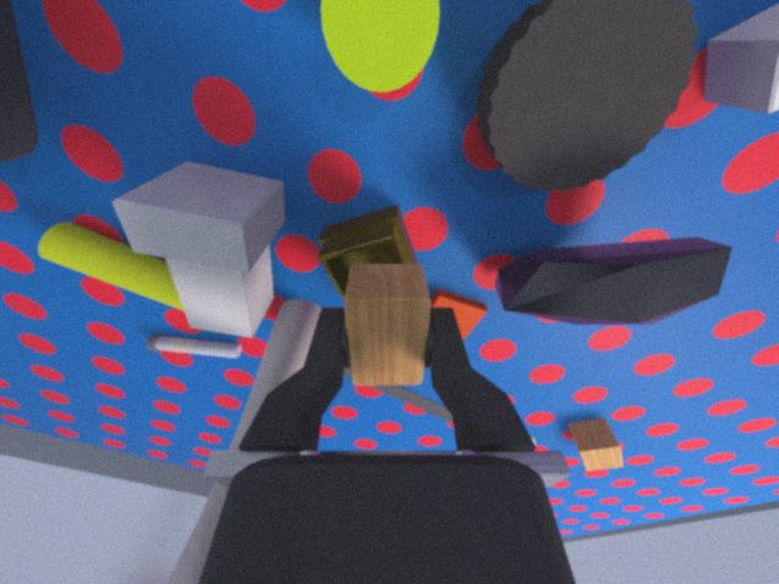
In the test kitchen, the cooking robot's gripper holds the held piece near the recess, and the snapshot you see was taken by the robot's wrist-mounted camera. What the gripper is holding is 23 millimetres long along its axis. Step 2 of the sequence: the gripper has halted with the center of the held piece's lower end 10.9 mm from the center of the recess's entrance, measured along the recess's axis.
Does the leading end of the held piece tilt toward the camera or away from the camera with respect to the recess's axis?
Away

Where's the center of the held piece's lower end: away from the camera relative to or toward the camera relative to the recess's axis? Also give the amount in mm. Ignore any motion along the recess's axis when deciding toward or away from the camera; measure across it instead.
Toward, 0.9 mm

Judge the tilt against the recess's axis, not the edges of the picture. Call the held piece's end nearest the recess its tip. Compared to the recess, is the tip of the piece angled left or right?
Left.

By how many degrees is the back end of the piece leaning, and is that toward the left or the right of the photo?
4°, toward the right.

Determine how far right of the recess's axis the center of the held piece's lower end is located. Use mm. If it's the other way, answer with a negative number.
5.7

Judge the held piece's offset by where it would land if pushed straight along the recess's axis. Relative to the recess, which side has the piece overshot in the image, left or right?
Right

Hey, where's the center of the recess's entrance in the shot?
[375, 291]

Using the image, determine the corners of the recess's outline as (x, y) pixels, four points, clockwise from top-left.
[323, 260], [390, 241], [420, 319], [364, 330]

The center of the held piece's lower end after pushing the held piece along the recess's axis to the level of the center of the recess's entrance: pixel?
[388, 291]

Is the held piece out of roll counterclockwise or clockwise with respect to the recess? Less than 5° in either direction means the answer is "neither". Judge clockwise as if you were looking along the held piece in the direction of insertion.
Clockwise

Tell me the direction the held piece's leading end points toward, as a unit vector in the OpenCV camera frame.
[-0.02, -0.57, 0.82]

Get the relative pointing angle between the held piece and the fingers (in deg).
11°

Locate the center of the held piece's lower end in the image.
[386, 308]

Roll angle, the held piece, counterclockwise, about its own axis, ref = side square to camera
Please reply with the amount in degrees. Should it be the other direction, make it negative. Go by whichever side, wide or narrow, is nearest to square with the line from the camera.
-1
